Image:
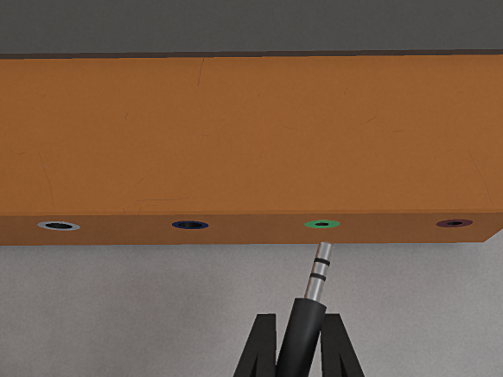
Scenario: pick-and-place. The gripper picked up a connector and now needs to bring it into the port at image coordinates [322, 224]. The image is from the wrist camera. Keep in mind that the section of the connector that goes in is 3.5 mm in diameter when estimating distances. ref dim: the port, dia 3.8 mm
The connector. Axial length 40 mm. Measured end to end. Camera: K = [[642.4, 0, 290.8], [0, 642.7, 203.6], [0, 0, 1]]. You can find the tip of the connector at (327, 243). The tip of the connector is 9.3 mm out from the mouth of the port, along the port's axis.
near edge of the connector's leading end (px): (327, 241)
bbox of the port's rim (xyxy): [314, 222, 329, 225]
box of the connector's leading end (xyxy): [321, 241, 332, 245]
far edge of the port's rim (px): (322, 225)
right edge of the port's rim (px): (329, 224)
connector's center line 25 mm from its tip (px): (296, 353)
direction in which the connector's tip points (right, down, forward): [0.27, -0.90, 0.34]
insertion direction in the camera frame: [0.00, -0.97, 0.26]
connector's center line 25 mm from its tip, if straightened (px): (329, 359)
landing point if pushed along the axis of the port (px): (326, 202)

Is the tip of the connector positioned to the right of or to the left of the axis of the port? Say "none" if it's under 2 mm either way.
none

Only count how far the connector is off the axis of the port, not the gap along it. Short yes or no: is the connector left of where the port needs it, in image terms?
No

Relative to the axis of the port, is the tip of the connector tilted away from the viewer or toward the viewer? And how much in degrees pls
away, 7°

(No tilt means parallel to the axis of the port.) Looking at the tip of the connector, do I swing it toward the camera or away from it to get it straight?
Toward

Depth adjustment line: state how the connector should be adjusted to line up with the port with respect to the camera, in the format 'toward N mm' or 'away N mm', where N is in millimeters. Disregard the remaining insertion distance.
away 21.5 mm

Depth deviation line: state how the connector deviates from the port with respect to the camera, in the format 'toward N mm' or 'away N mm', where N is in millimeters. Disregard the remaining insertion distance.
toward 21.5 mm

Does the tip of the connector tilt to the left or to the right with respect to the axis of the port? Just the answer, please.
right

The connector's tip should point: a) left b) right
a
